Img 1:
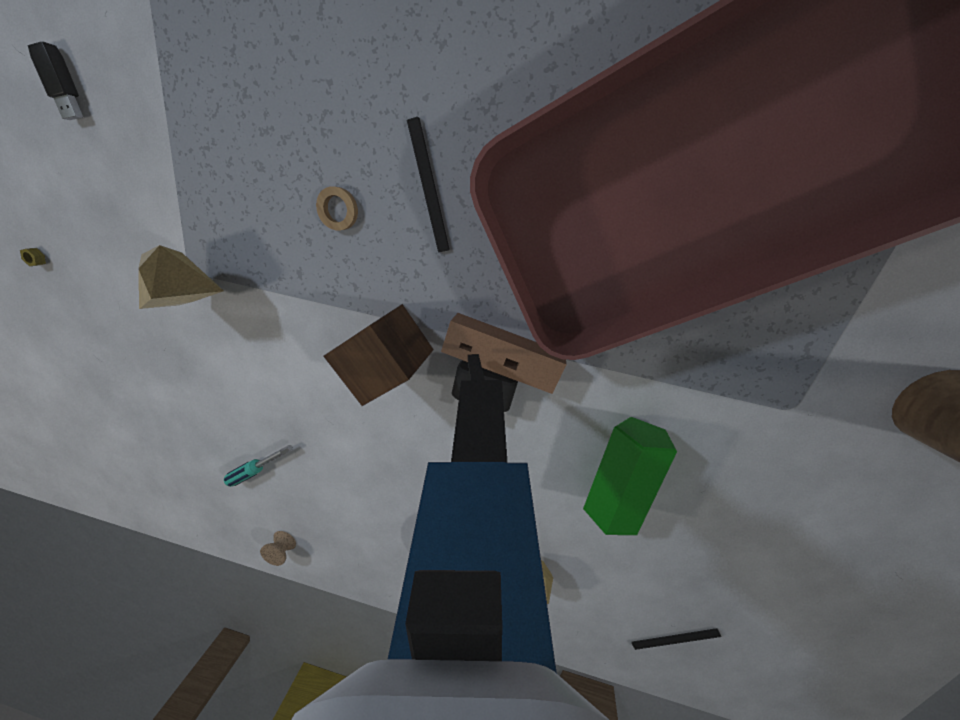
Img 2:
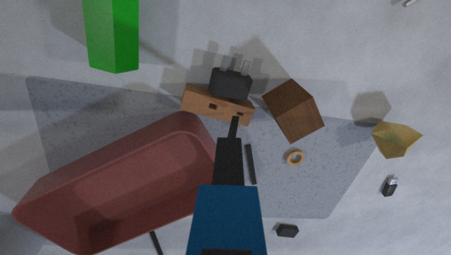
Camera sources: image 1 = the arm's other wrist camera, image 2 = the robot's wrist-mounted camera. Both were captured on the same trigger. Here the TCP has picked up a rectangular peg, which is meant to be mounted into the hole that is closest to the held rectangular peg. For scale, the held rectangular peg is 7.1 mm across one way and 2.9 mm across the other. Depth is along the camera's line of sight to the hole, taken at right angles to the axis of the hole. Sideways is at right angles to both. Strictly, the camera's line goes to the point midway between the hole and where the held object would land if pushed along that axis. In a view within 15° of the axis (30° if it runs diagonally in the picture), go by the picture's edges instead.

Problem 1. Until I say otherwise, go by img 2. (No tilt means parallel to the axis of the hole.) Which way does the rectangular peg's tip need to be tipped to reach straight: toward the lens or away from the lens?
Toward the lens, by 6.4°.
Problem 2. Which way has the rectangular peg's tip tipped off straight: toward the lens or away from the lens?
Away from the lens, by 6.4°.
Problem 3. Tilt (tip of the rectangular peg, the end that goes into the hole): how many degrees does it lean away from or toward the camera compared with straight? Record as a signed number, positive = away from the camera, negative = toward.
6.4°
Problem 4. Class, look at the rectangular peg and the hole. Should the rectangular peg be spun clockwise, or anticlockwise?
clockwise
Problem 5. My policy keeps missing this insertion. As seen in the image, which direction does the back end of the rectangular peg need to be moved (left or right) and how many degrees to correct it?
Right, 13.5 degrees
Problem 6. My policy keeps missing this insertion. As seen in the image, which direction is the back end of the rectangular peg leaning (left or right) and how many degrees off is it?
Left, 13.5 degrees
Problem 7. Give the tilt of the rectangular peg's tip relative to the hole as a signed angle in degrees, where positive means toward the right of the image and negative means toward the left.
+13.5°
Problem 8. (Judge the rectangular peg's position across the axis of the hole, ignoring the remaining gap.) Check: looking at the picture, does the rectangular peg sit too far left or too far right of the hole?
Too far left
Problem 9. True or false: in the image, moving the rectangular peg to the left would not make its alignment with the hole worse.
False
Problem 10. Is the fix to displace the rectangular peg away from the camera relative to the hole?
Yes
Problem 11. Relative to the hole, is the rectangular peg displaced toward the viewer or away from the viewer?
Toward the viewer
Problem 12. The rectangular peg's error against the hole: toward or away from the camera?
Toward
